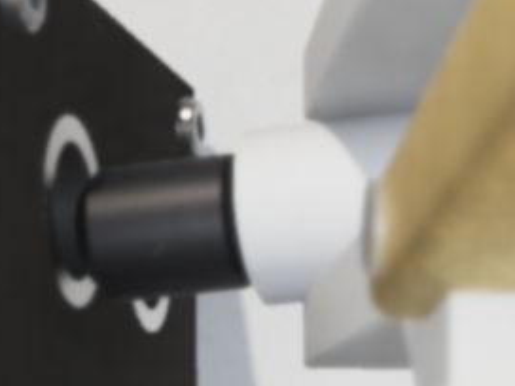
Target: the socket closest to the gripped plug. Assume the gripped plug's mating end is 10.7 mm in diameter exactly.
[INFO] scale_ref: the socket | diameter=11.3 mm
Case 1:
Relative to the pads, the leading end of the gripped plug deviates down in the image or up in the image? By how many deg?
Down, 4 deg
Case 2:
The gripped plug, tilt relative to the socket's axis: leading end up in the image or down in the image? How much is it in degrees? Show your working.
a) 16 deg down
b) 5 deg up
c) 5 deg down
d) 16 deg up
Leading end at (91, 238)
20 mm back along its center line: (333, 210)
If it were straight, that would be at (336, 231)
The difference has a component of 21.5 px up in the image
At about 12.93 px/mm, that's 21.5 / 12.93 = 1.7 mm
Its rear end leans asin(1.7 / 20) = 5° that way, so its leading end points down in the image
=> c
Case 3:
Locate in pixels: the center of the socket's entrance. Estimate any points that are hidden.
(74, 211)
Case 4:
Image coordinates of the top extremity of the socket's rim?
(70, 140)
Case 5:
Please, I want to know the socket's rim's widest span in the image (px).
142 px
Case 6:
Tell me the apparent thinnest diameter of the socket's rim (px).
43 px
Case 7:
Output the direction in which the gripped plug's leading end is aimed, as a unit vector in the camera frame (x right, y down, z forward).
[-0.98, 0.08, 0.20]
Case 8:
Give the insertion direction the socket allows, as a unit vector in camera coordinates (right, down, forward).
[-0.99, 0.00, 0.15]
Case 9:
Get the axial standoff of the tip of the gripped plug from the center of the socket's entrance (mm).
1.4 mm
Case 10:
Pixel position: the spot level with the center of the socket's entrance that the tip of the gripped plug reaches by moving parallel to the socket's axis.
(75, 238)
